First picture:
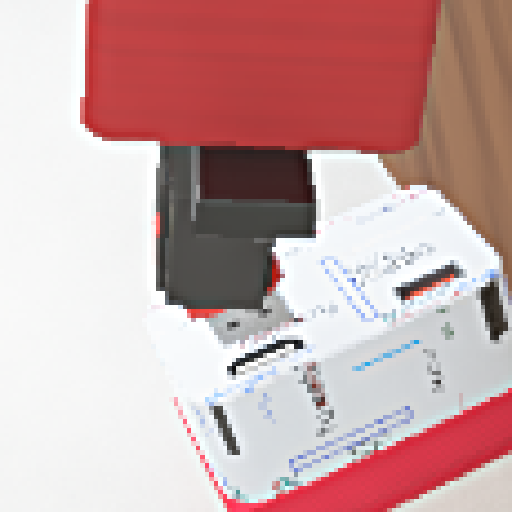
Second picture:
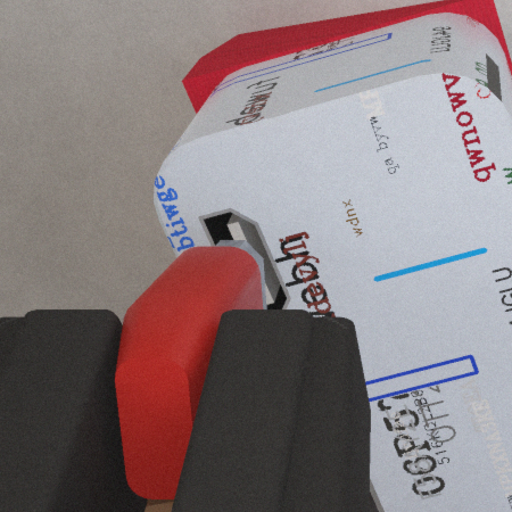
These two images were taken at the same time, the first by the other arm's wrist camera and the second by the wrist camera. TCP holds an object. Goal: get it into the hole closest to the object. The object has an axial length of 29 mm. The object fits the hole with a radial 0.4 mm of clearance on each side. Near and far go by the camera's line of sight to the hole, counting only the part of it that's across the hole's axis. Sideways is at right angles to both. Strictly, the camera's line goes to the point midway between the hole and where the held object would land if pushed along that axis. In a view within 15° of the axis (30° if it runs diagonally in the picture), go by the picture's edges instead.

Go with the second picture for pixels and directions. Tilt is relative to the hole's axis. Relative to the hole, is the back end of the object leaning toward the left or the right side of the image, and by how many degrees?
Toward the left side, 6.0 degrees

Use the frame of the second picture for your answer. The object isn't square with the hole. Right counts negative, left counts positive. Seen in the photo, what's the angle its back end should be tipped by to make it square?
-6.0°

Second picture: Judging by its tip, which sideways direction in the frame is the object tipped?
Right

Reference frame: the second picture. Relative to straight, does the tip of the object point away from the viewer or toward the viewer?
away

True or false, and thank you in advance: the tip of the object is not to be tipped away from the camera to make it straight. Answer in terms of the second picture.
True

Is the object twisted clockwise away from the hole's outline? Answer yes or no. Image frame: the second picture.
Yes

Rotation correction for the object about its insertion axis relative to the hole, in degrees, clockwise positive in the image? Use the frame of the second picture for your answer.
-15.7

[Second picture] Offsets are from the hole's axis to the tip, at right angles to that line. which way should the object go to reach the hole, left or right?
left

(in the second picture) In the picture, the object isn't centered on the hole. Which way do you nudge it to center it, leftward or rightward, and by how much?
Leftward, 0.9 mm

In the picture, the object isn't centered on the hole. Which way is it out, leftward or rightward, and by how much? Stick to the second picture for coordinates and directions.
Rightward, 0.9 mm
